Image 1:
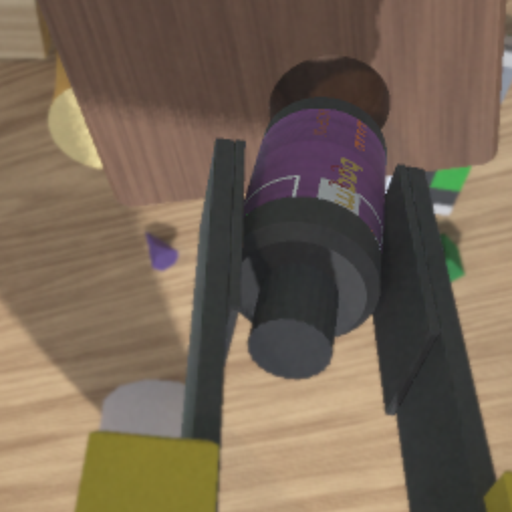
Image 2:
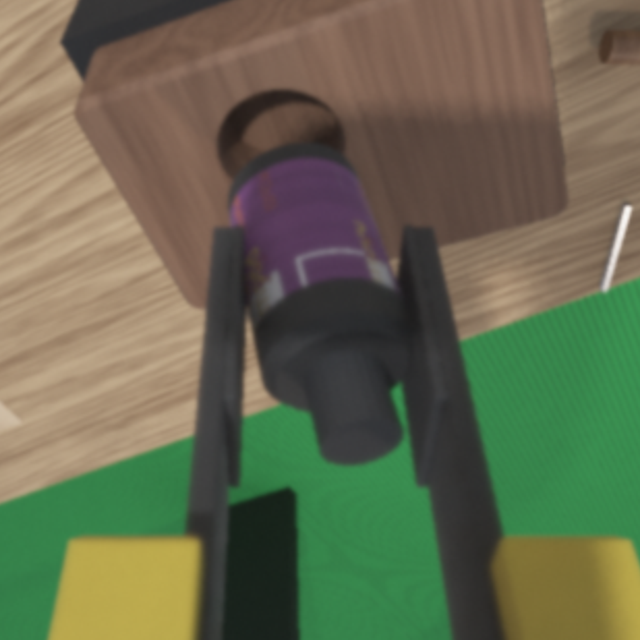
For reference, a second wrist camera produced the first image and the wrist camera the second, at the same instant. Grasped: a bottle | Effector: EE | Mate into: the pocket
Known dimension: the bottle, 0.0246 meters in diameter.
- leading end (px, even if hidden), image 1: [324, 147]
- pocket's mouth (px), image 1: [329, 108]
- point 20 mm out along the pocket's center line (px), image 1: [335, 168]
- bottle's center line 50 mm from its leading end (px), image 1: [294, 324]
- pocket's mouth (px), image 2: [281, 147]
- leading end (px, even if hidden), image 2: [291, 189]
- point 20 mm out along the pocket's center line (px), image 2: [281, 208]
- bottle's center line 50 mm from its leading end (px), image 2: [353, 412]
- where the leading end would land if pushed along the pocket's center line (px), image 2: [290, 147]
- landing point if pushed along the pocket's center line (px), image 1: [320, 106]
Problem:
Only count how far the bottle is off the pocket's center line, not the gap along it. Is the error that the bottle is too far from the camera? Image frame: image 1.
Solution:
No
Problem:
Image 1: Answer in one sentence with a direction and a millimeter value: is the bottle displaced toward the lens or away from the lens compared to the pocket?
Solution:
It is displaced 0.7 mm toward the lens.
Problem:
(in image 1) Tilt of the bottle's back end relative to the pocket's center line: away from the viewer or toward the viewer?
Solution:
toward
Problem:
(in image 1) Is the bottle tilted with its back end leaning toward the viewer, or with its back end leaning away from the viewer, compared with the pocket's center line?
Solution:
toward
